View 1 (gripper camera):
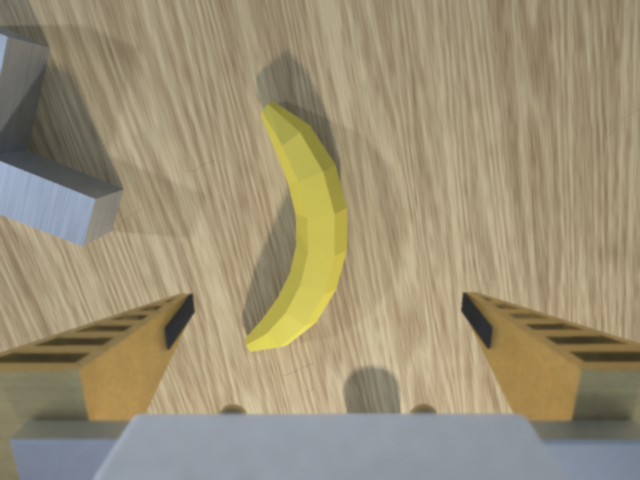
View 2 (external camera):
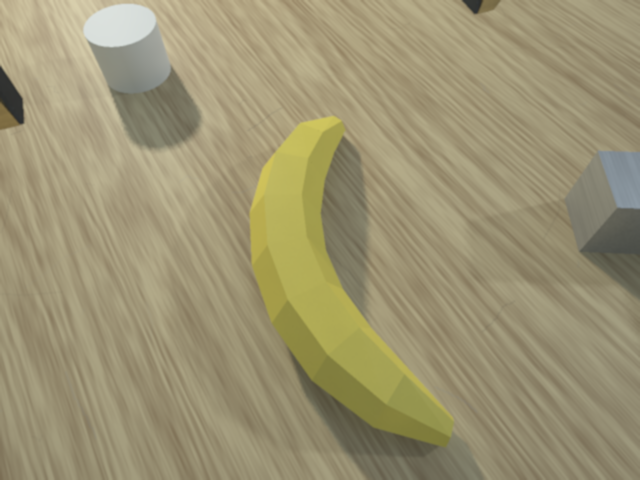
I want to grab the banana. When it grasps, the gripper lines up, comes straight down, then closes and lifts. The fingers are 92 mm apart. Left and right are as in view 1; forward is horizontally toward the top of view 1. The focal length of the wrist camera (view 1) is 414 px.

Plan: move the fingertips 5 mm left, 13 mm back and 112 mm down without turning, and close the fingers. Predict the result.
It's held firmly, and lifts cleanly.

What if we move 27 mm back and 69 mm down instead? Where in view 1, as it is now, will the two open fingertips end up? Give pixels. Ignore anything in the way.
[238, 293] and [414, 292]

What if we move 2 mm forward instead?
[193, 297] and [462, 296]
